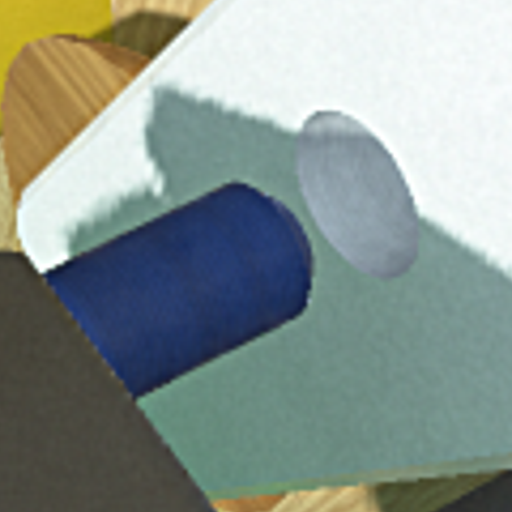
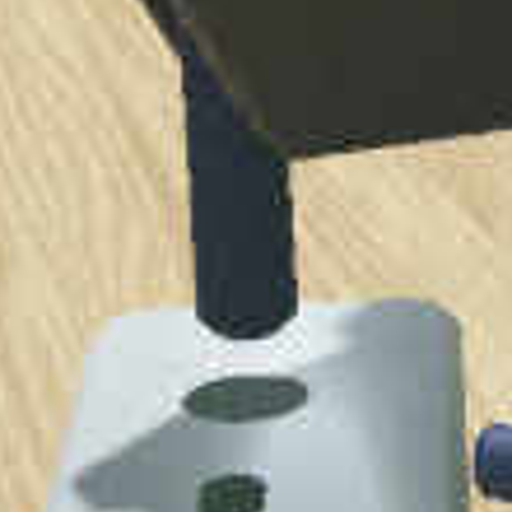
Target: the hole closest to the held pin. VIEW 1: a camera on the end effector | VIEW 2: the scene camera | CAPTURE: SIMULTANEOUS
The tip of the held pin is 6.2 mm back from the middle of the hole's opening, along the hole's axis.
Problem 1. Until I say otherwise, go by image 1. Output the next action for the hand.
It's lined up and straight, so slide it straight in.
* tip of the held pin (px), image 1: (281, 240)
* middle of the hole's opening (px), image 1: (354, 195)
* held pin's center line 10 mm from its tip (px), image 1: (142, 309)
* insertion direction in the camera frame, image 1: [0.88, -0.42, 0.22]
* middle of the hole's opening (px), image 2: (246, 397)
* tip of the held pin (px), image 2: (248, 329)
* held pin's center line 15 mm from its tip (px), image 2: (238, 167)
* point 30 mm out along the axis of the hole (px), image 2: (226, 73)
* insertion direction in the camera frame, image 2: [0.05, 0.98, 0.17]
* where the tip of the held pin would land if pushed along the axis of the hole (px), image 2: (252, 394)
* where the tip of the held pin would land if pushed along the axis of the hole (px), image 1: (363, 200)
